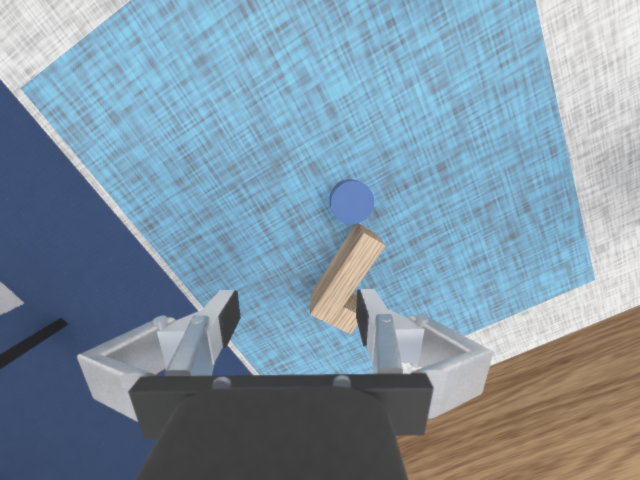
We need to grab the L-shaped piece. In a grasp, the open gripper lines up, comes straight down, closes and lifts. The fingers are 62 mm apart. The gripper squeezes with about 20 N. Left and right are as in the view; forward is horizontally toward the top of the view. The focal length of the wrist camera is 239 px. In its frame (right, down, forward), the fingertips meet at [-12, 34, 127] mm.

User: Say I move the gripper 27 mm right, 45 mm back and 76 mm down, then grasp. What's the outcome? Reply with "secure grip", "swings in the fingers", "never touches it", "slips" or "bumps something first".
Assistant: secure grip
